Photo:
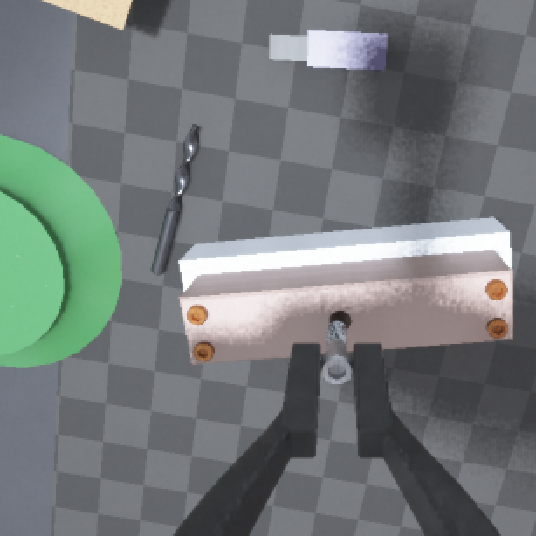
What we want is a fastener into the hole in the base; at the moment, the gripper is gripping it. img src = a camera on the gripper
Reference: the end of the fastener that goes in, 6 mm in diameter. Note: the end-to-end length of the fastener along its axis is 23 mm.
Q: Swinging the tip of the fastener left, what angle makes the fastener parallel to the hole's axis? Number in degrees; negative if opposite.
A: -1
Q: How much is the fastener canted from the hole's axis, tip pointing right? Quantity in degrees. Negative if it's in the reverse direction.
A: -1
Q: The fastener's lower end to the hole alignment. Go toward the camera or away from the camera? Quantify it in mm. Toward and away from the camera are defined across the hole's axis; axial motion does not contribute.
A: toward, 1.5 mm
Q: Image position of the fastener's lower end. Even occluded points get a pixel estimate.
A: (336, 328)
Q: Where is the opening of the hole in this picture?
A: (340, 321)
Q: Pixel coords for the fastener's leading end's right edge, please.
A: (346, 328)
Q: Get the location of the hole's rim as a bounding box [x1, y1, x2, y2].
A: [328, 310, 351, 331]
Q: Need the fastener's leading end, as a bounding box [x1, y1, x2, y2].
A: [327, 320, 346, 336]
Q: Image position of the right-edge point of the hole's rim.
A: (351, 321)
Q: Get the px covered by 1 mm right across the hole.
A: 3.1
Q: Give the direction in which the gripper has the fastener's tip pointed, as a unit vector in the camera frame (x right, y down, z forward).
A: [0.00, -0.27, 0.96]
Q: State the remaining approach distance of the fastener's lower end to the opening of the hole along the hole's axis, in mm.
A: 2.1 mm
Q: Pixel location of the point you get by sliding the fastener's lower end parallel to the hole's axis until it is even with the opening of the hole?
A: (337, 325)
